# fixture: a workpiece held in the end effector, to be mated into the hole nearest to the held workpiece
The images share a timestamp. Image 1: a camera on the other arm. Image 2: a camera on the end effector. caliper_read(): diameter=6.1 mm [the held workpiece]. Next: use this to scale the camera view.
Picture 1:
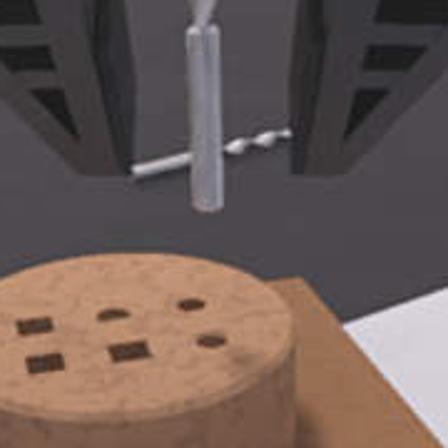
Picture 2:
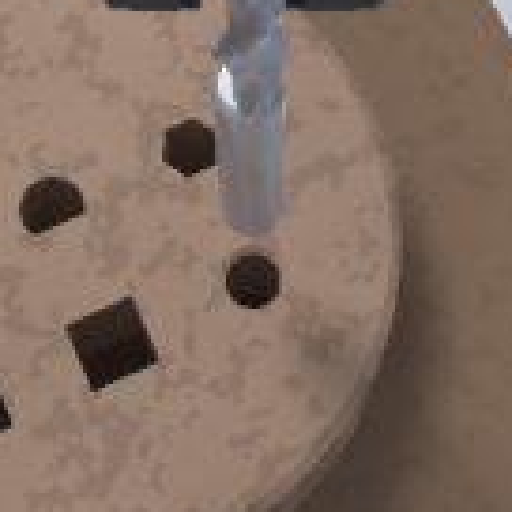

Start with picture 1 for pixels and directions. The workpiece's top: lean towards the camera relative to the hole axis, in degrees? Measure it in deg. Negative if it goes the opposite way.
0

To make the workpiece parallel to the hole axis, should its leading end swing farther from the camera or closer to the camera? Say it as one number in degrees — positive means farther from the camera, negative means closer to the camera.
0

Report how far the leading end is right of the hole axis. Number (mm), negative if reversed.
0.0
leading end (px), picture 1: x=207, y=207
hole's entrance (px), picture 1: x=211, y=339
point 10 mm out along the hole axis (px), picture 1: x=210, y=296
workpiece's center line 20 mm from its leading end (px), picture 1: x=205, y=110
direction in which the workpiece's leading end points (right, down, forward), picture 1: [0.02, 0.92, 0.39]
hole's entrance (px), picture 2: x=253, y=279
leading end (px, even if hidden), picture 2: x=252, y=208
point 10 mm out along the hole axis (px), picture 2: x=252, y=257
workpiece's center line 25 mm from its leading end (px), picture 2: x=250, y=127
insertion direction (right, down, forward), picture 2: [0.00, 0.32, 0.95]
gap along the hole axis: 29.4 mm
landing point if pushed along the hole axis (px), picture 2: x=253, y=280
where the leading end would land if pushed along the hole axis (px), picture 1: x=211, y=339
